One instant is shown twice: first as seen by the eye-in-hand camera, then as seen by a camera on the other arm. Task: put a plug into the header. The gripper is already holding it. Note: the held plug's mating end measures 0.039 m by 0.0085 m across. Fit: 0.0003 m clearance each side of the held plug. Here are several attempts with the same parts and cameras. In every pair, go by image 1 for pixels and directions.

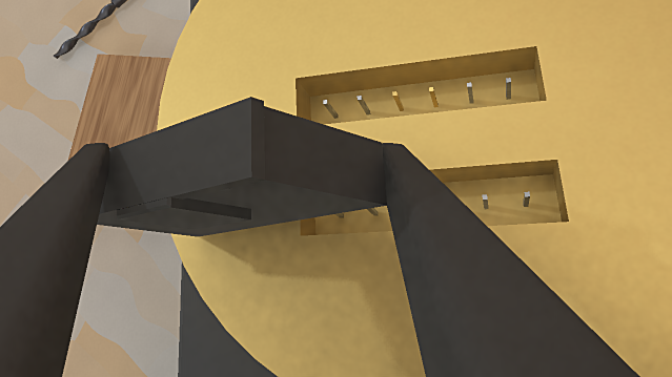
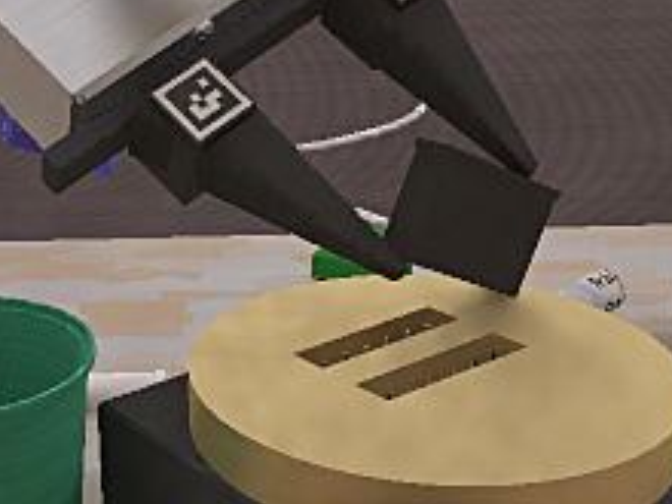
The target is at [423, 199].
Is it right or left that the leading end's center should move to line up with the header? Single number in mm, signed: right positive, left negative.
20
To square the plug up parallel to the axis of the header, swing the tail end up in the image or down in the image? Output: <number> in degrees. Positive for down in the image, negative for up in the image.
0
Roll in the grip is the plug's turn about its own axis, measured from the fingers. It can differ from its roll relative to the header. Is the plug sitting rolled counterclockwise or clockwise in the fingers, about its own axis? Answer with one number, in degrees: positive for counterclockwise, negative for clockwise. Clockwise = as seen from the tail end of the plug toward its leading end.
0
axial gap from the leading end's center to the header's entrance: 9 mm

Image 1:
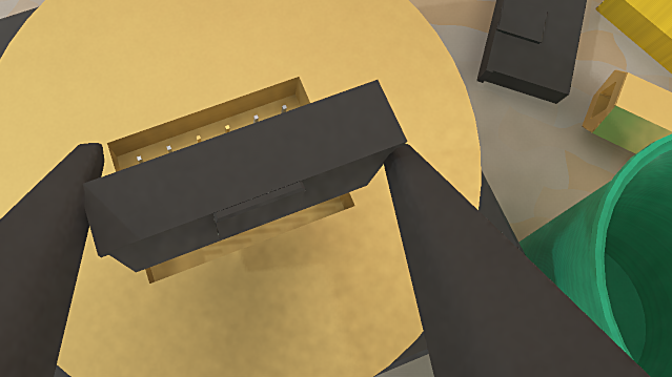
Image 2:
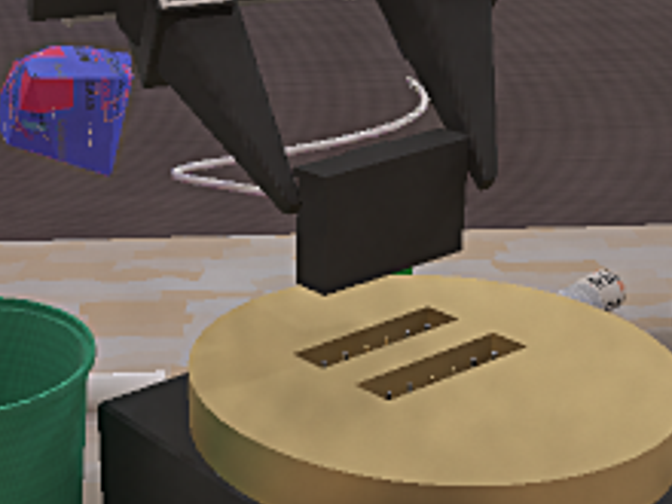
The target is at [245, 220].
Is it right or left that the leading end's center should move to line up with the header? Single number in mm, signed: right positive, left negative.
0
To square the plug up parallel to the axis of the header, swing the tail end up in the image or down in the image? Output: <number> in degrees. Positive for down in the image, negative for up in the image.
0
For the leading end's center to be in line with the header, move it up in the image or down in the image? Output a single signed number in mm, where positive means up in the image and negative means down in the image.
0
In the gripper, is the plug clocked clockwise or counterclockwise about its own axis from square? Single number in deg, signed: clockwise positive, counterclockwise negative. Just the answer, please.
-20
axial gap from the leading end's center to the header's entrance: 16 mm

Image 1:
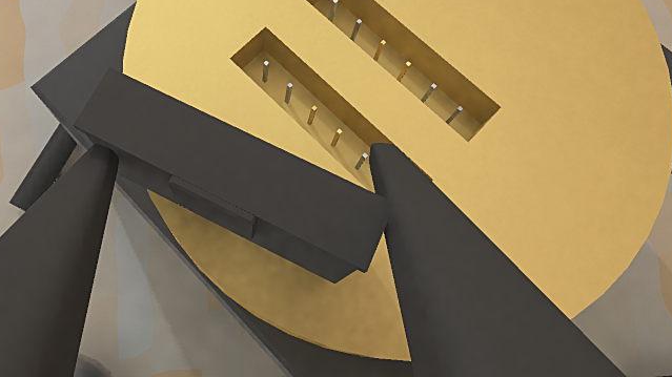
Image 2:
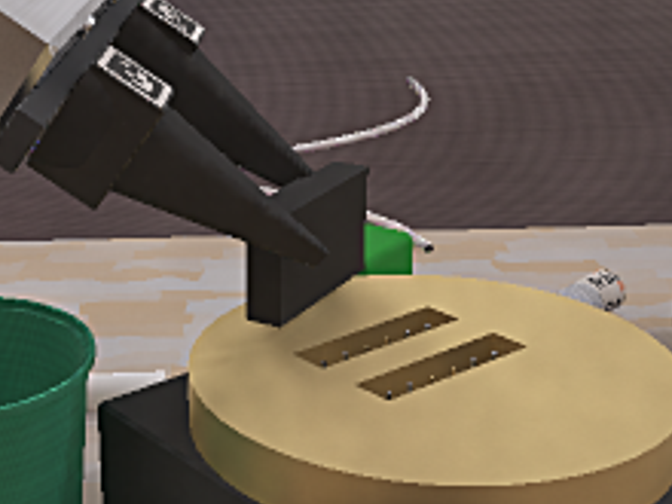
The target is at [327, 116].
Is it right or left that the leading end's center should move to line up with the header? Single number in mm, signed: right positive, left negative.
12
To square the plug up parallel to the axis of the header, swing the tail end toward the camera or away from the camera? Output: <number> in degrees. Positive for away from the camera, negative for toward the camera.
0
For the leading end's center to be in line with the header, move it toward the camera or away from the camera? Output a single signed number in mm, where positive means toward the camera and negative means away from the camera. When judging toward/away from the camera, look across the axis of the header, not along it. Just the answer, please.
-19
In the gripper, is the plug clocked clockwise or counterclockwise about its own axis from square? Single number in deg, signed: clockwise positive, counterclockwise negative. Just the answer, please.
26
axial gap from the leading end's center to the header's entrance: 2 mm
